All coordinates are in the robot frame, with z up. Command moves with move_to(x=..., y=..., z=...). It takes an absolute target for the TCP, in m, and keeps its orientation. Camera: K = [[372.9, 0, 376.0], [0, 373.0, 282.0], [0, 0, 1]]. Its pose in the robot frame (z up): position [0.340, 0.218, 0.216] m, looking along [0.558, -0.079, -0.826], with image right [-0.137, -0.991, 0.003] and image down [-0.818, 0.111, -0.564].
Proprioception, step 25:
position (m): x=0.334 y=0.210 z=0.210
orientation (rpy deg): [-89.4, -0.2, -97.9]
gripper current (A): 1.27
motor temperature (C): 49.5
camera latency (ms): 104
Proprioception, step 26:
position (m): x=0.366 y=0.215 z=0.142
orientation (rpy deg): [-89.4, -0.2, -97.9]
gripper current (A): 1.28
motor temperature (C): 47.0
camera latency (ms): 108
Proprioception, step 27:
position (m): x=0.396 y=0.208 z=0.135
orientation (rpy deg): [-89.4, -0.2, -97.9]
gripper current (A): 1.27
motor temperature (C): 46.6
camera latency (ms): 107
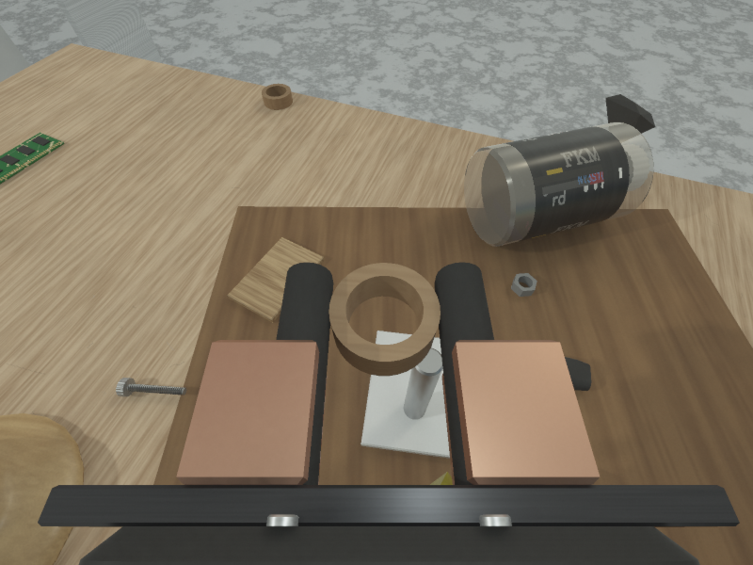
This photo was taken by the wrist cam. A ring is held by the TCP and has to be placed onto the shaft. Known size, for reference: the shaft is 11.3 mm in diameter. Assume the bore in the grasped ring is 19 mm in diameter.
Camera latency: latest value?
107 ms
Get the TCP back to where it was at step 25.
move_to(x=0.334, y=0.210, z=0.210)
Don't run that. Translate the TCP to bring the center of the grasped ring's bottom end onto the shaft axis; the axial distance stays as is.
move_to(x=0.401, y=0.190, z=0.135)
